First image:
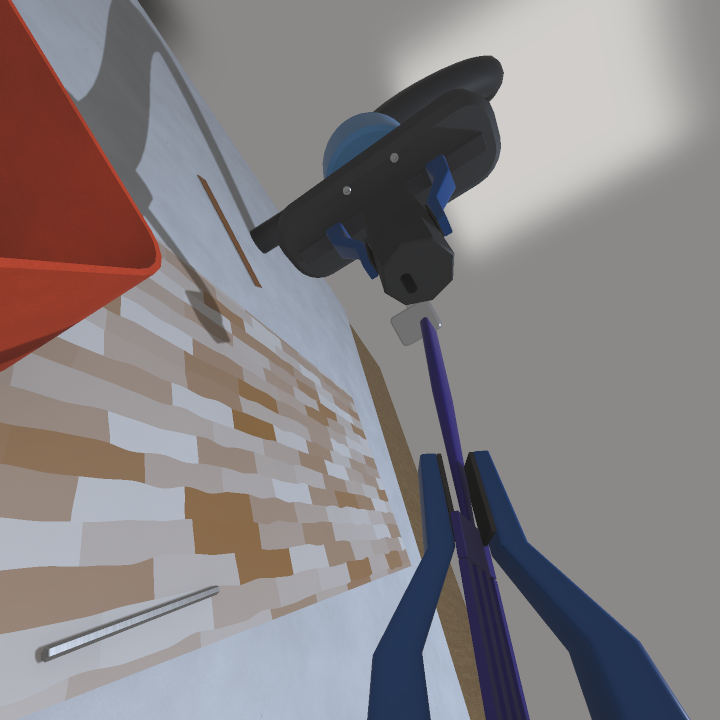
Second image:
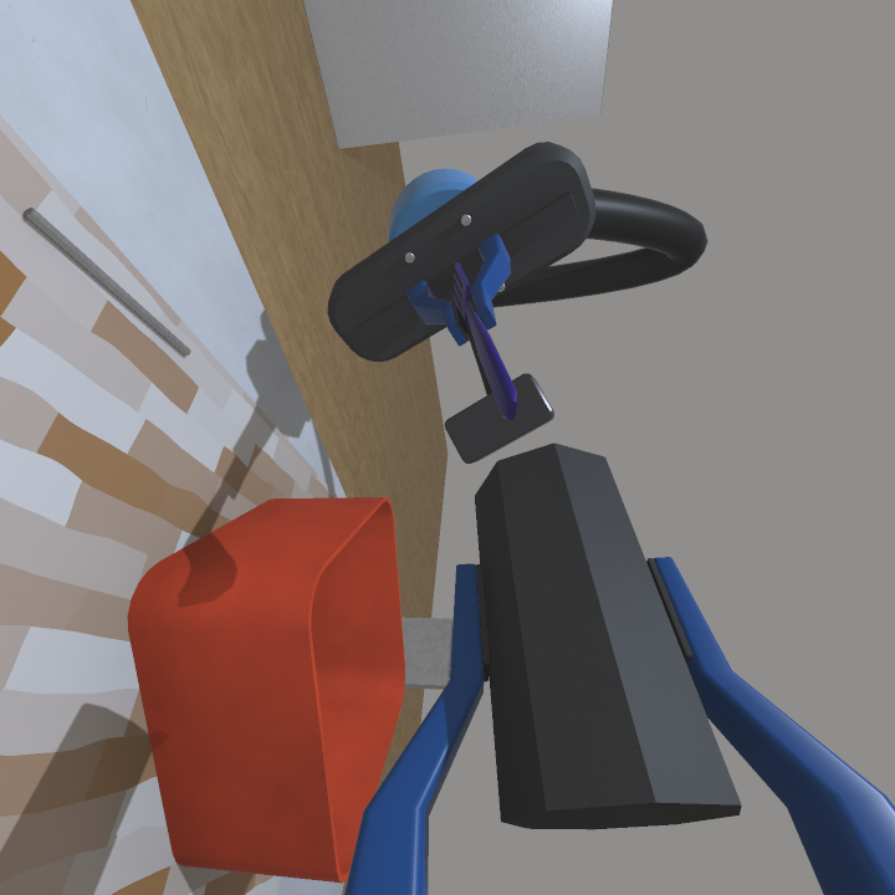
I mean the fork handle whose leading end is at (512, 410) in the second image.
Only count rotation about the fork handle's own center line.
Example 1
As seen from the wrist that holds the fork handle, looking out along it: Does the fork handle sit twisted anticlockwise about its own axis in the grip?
Yes
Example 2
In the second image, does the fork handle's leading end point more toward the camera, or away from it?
Toward
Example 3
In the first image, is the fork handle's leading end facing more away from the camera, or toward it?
Away
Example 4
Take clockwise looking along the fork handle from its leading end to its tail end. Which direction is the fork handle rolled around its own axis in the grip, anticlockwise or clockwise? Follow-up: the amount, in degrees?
Clockwise, 32°
